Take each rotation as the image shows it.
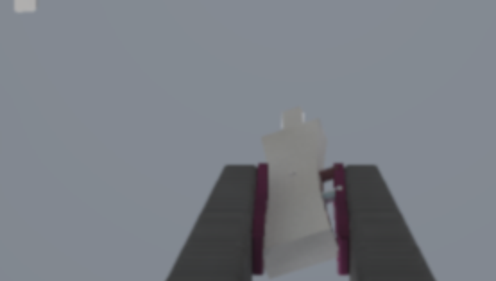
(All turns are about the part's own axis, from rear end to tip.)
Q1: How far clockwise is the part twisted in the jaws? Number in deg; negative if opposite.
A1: -19

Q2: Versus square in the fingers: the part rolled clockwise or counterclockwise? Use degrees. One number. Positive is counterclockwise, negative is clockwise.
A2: +19
